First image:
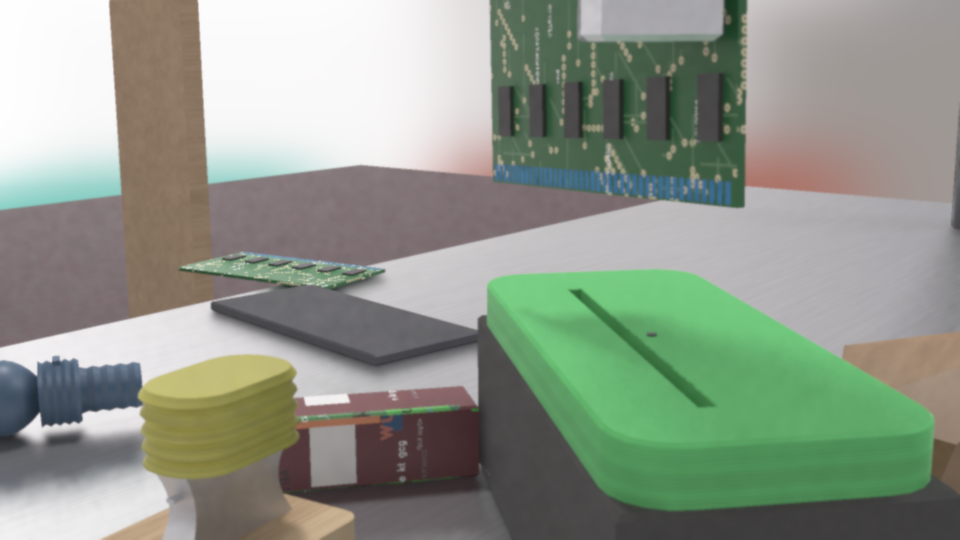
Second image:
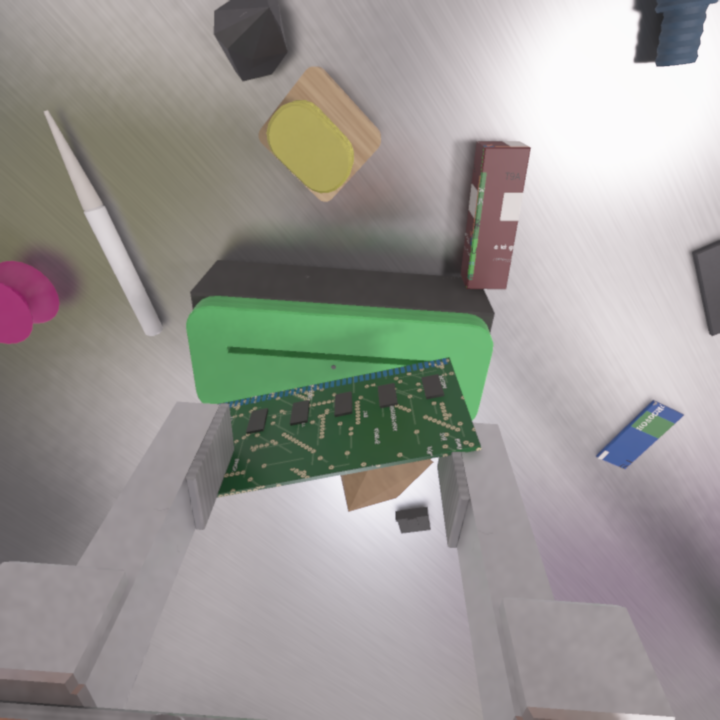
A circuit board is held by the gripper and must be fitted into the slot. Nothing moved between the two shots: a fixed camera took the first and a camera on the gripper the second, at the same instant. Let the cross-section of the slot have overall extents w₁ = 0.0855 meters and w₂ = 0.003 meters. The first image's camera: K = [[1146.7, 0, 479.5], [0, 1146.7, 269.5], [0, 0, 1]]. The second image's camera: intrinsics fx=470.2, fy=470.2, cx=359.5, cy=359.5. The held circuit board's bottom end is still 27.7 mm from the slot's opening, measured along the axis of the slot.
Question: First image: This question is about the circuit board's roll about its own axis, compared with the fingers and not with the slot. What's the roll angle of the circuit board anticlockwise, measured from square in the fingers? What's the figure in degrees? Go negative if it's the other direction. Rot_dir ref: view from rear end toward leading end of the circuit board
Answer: 16.1
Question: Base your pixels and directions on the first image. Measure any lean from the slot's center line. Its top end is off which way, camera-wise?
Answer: Away from the camera.
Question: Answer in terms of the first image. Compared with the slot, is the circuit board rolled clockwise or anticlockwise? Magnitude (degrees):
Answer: 16.1° anticlockwise
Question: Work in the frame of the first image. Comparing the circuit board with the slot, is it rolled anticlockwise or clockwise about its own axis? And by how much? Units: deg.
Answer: 16.1° anticlockwise
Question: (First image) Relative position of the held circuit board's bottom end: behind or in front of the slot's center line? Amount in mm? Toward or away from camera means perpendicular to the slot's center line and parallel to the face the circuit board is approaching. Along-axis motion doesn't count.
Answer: 2 mm in front
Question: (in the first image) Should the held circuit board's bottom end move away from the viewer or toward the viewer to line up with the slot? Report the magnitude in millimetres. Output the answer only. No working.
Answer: 2 mm away
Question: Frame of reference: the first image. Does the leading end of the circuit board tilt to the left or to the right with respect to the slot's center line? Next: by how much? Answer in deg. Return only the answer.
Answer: 1.3° right
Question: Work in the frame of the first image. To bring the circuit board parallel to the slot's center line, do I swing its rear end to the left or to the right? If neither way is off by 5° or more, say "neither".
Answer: neither
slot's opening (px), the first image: (628, 336)
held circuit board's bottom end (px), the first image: (596, 192)
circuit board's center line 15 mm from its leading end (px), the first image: (596, 110)
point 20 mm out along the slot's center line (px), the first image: (631, 232)
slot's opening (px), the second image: (333, 357)
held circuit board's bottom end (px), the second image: (327, 383)
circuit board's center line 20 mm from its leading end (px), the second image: (325, 420)
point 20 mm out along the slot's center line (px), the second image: (329, 386)
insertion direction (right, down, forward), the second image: [0.04, -0.53, 0.85]
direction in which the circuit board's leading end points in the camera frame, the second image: [-0.02, -0.53, 0.85]
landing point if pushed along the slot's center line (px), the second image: (334, 342)
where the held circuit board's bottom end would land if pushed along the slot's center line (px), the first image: (594, 338)
